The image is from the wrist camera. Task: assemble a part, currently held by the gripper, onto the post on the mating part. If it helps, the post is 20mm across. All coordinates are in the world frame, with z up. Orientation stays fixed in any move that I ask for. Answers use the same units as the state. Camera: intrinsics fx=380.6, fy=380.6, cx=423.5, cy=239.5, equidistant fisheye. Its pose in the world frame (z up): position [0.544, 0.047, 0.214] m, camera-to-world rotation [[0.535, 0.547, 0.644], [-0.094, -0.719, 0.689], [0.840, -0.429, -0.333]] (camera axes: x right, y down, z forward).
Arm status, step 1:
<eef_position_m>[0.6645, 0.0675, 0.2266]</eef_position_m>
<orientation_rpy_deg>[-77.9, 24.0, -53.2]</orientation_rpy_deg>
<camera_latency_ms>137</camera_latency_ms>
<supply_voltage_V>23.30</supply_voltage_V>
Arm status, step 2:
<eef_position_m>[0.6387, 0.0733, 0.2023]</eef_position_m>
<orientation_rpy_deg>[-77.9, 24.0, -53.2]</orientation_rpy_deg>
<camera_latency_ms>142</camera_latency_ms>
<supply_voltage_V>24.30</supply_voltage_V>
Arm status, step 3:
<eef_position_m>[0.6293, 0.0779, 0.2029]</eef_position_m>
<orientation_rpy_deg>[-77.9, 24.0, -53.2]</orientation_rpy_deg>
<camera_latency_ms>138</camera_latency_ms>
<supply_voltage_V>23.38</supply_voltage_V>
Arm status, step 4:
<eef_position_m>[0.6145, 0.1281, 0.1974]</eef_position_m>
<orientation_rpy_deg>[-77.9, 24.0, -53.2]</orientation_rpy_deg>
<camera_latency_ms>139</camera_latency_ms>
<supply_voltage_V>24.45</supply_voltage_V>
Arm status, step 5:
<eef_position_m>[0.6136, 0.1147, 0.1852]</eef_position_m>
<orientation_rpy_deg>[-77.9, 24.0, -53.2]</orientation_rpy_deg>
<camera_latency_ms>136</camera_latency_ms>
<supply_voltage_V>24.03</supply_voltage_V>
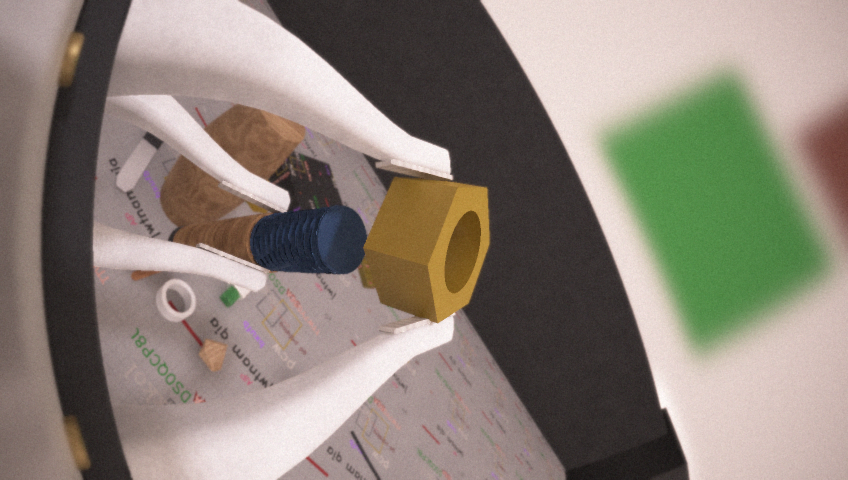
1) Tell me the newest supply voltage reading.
24.03 V

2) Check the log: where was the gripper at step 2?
[0.6387, 0.0733, 0.2023]

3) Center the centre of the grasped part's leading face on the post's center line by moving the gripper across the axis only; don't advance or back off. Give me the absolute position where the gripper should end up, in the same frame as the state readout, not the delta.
[0.6080, 0.1112, 0.1839]

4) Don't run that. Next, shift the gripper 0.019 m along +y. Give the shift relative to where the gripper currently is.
[0.0000, 0.0190, 0.0000]
